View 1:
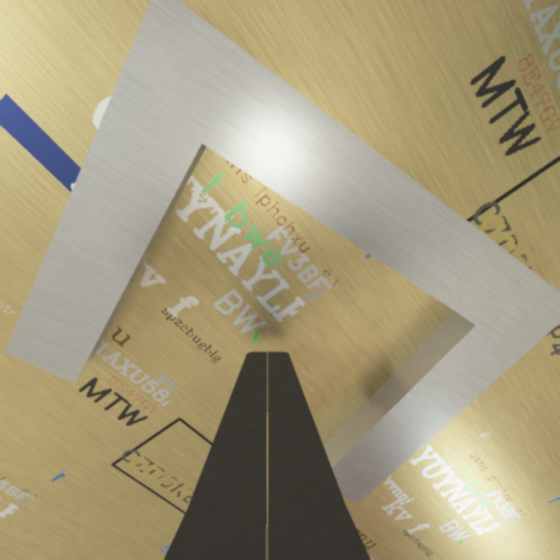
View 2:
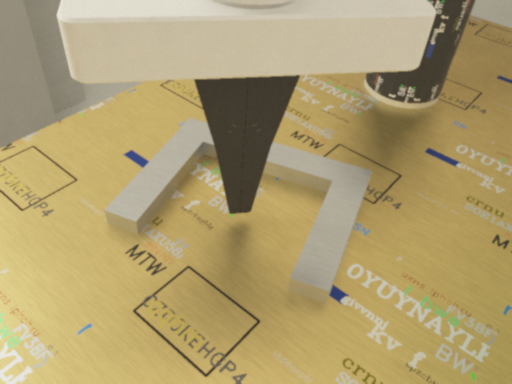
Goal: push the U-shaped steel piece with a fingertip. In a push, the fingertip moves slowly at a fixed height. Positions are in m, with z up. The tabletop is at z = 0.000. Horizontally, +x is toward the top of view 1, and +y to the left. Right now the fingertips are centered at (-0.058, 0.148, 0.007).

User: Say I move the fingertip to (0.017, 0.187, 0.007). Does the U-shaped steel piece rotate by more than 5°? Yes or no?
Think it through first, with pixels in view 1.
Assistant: The push goes from (267, 357) to (97, 97).
In view 1, it goes mostly up.
The center of mass is at (313, 288).
The push's line passes left of the center of mass.
Pushing up, left of the center of mass, turns it clockwise.
Answer: Yes
